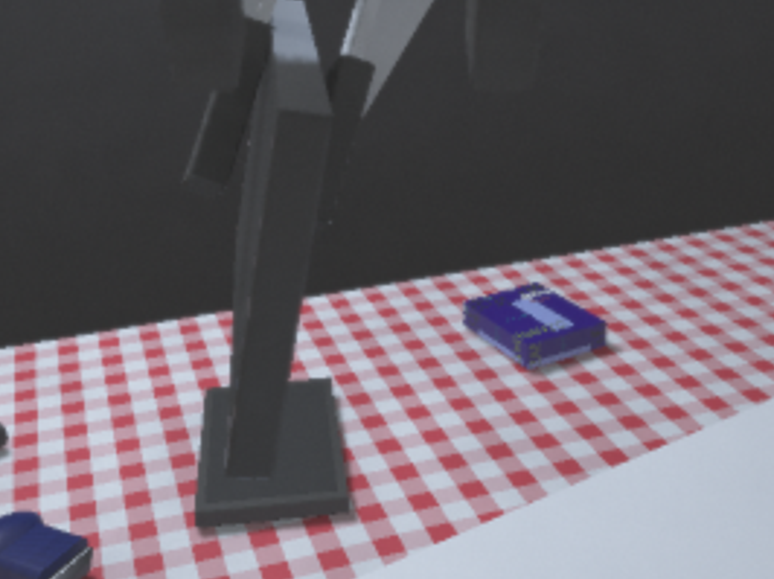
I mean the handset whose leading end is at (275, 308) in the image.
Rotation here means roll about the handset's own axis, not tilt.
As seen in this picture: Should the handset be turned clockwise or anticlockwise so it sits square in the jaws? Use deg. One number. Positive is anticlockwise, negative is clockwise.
-12
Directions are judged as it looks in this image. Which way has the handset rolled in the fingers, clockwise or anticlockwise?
anticlockwise
